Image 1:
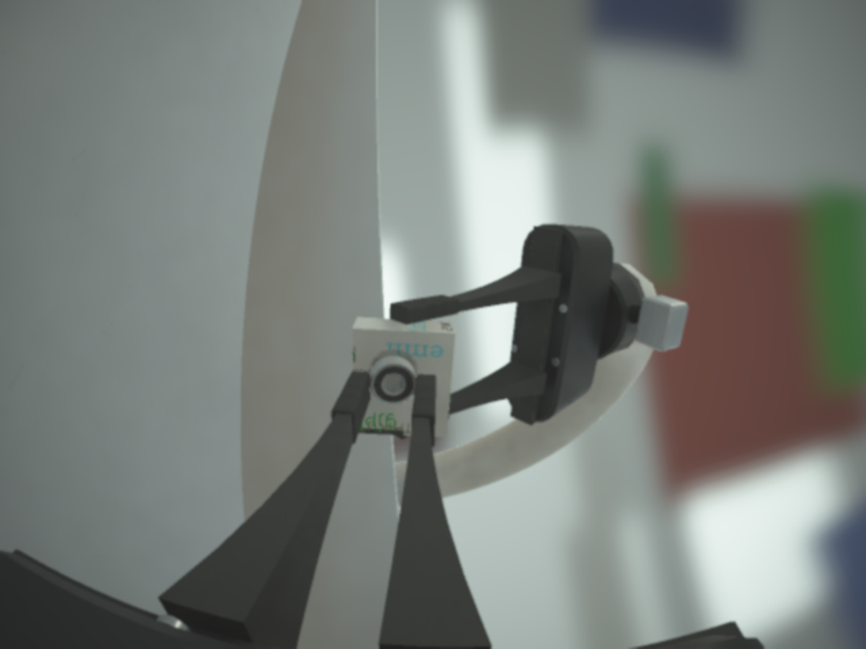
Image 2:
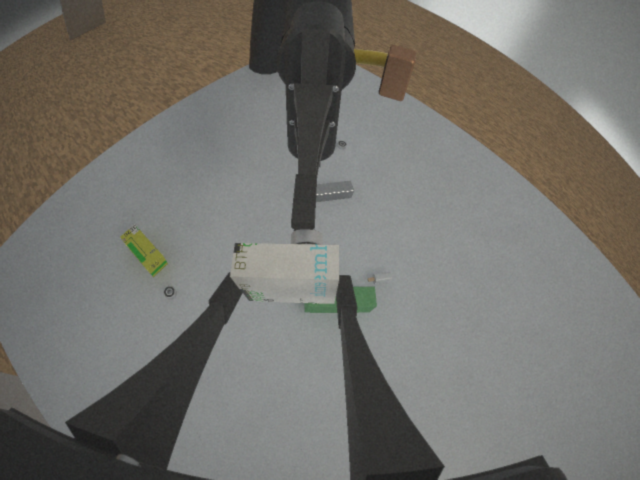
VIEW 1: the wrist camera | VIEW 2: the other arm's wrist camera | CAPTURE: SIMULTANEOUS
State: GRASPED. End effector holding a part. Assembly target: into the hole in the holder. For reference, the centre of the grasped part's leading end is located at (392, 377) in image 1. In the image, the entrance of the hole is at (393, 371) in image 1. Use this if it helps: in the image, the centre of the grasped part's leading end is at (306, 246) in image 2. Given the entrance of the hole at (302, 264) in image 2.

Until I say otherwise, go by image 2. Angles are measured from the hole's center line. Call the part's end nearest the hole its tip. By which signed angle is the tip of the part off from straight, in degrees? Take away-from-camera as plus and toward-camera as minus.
+6°
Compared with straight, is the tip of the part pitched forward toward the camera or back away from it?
The tip is pitched back away from the camera.
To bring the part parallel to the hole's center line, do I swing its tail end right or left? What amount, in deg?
1° right
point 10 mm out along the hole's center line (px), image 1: (392, 382)
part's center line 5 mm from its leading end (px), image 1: (393, 382)
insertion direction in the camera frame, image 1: [-0.05, -0.29, 0.96]
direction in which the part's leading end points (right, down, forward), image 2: [0.00, 0.94, -0.35]
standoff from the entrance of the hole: 9.6 mm
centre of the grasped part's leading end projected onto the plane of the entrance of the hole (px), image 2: (305, 264)
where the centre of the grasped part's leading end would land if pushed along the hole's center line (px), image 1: (393, 367)
